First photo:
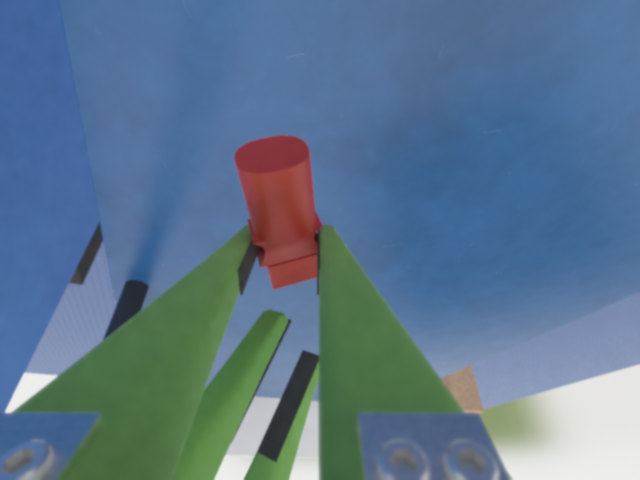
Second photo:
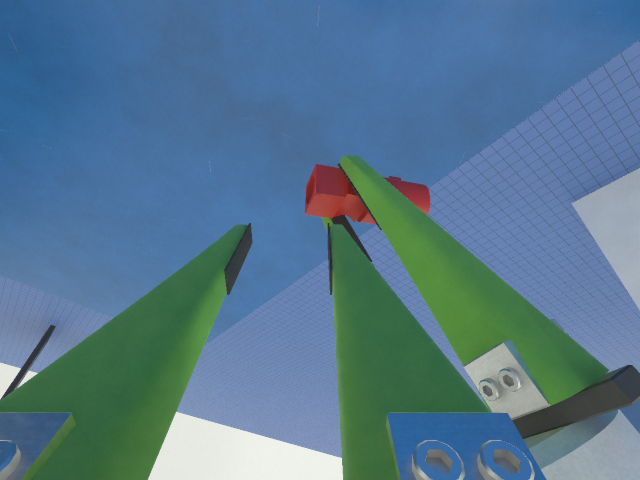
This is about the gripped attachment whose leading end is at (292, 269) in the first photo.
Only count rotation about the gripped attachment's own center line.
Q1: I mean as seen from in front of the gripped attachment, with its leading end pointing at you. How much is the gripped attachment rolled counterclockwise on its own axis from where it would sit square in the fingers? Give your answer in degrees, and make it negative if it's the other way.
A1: -17.4

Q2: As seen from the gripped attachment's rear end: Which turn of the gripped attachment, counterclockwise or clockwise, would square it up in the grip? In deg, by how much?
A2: 17.4 degrees clockwise

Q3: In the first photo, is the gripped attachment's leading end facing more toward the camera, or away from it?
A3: away
